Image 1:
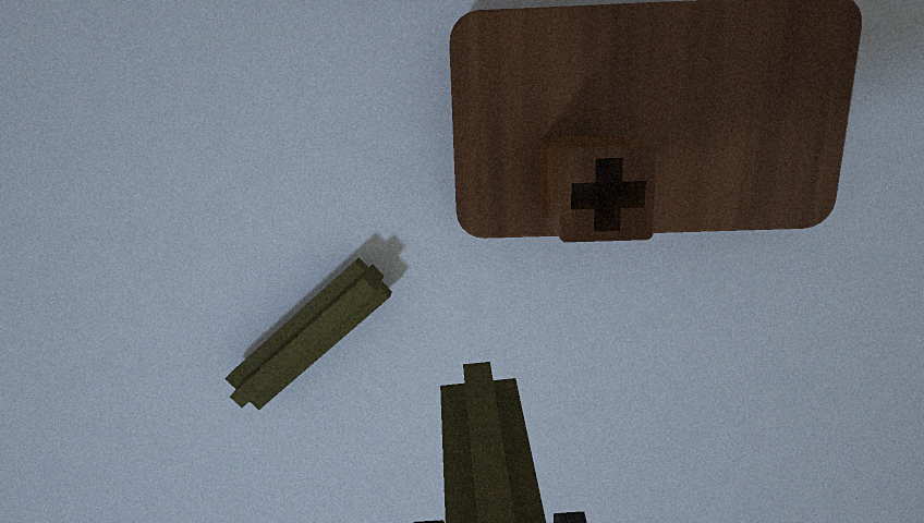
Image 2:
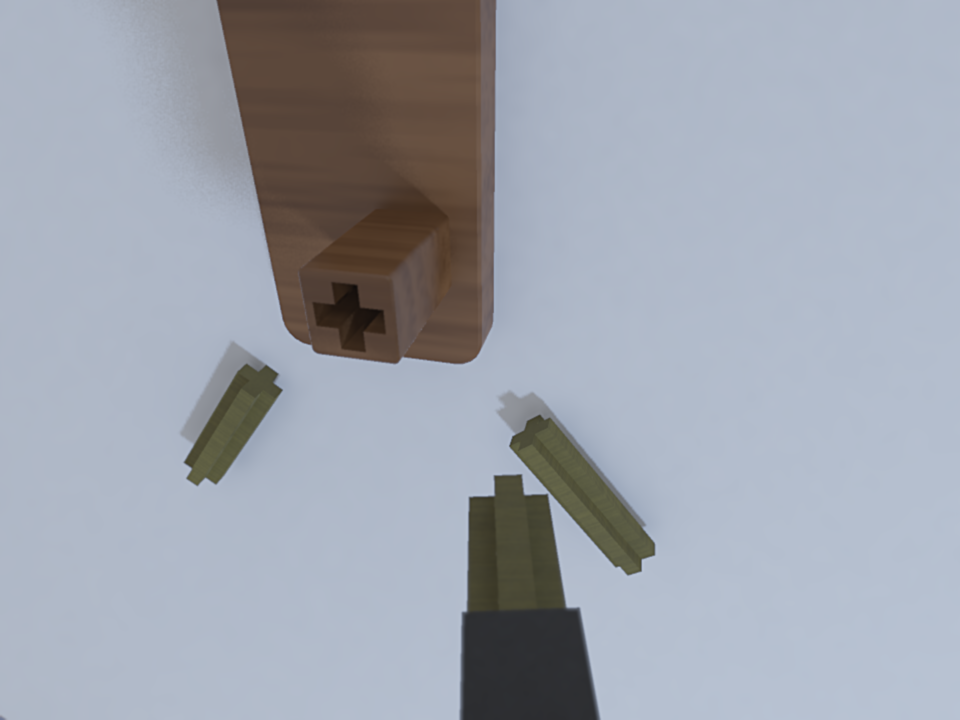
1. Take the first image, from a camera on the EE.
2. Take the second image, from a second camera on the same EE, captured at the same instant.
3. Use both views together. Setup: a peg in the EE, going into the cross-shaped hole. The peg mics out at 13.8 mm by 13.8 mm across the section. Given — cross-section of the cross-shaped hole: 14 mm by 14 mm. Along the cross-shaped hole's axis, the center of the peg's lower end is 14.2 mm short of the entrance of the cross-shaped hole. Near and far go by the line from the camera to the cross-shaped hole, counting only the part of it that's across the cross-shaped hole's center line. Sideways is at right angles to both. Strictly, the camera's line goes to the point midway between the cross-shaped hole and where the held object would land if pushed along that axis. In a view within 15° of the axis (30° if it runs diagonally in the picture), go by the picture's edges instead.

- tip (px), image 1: (478, 391)
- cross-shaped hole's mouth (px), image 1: (608, 195)
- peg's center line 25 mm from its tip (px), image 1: (493, 512)
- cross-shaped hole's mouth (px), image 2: (349, 318)
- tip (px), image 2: (508, 505)
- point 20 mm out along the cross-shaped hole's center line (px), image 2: (294, 376)
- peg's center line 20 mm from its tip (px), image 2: (515, 600)
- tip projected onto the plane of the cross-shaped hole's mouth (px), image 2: (523, 453)
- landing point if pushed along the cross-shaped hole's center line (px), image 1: (478, 357)
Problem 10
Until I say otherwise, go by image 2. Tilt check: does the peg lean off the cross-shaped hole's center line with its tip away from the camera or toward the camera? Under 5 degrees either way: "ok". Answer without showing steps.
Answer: away
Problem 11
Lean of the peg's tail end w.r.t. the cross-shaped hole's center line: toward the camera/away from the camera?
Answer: toward
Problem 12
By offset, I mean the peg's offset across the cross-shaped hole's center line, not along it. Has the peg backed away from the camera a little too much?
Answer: Yes
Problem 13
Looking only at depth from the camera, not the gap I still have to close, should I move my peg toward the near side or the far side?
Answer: Toward the near side.
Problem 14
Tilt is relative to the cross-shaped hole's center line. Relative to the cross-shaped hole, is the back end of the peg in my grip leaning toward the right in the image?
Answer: Yes
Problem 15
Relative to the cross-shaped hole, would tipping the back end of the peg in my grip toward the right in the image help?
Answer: No
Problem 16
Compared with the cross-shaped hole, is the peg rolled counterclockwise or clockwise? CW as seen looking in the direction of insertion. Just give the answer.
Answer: counterclockwise
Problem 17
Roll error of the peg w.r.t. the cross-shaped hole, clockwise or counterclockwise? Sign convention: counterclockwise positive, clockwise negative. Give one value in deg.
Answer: +2
